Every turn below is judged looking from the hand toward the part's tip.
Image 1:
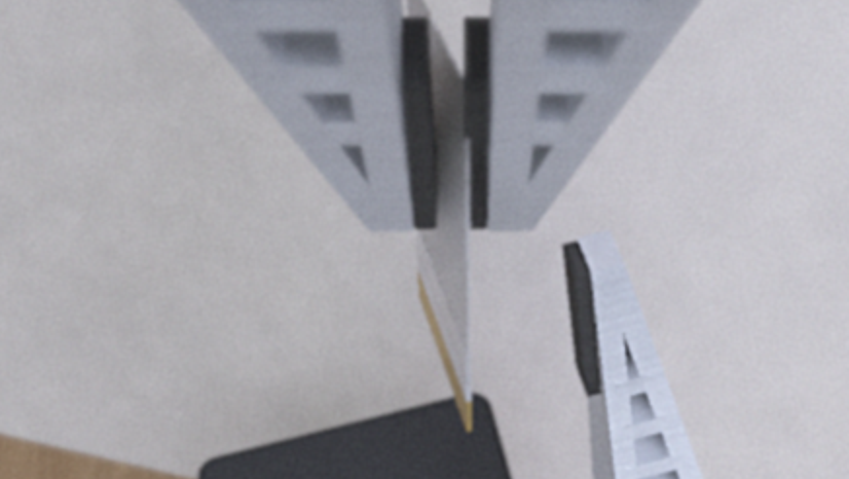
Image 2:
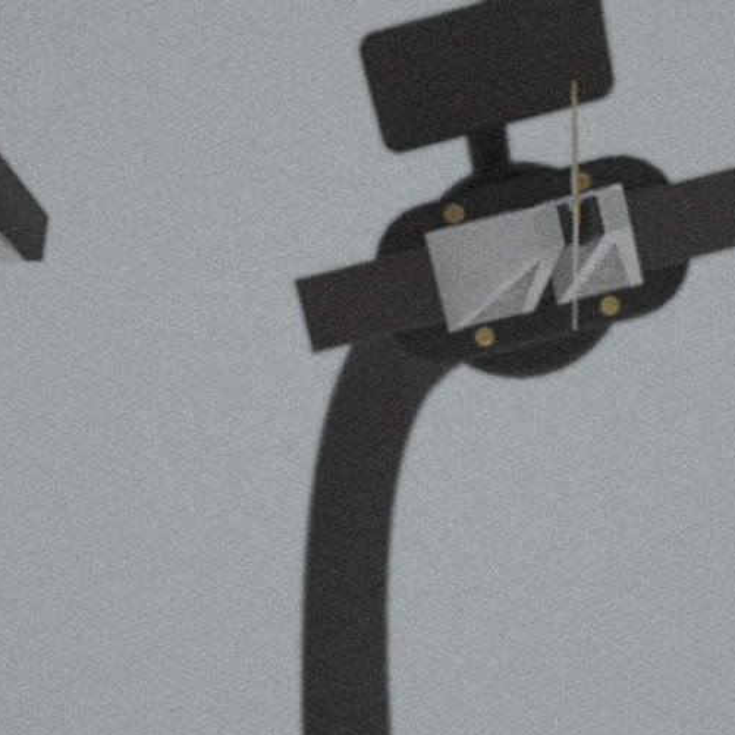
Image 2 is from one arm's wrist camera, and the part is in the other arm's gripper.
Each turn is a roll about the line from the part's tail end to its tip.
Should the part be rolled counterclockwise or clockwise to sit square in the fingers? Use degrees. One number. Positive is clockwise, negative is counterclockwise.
+14.1
